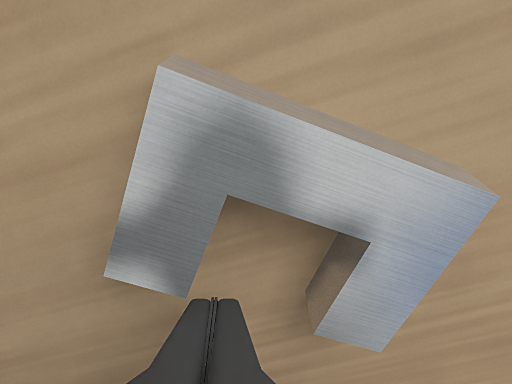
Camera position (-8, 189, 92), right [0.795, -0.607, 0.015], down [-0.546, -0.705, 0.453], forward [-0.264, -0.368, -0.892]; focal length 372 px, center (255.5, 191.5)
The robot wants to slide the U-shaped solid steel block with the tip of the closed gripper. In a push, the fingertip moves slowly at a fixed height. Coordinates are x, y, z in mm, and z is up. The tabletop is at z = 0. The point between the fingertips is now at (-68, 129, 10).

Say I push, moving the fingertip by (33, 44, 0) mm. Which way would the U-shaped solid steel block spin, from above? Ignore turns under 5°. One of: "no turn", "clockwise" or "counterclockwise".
clockwise

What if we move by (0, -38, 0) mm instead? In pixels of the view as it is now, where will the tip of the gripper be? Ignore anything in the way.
(289, 383)
